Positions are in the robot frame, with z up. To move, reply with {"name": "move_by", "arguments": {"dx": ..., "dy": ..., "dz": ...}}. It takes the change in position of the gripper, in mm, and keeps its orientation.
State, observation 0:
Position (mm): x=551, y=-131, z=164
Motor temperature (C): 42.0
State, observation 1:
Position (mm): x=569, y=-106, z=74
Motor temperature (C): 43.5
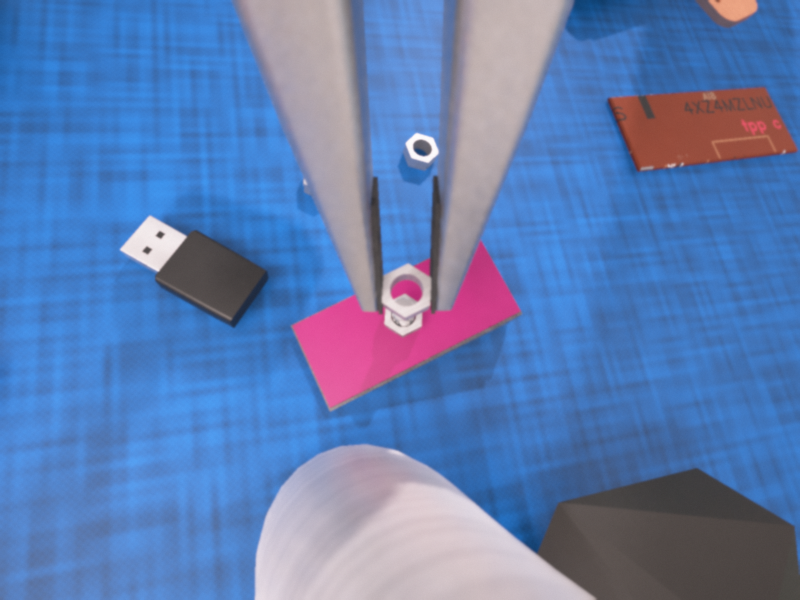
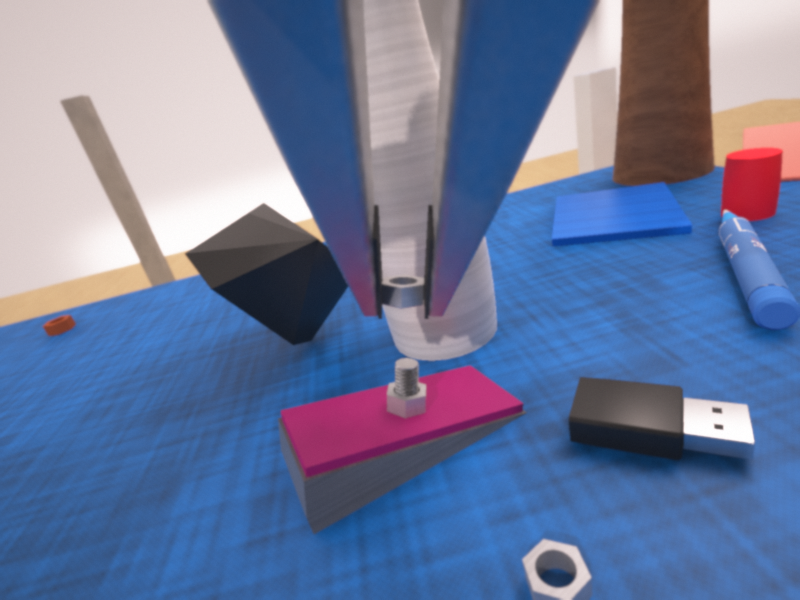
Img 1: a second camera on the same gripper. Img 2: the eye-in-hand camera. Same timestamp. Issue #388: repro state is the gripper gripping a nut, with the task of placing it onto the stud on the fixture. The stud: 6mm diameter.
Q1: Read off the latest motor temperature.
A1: 43.5 C

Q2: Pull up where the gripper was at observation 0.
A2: x=551, y=-131, z=164

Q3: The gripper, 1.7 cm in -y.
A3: {"name": "move_by", "arguments": {"dx": 0, "dy": -17, "dz": 0}}
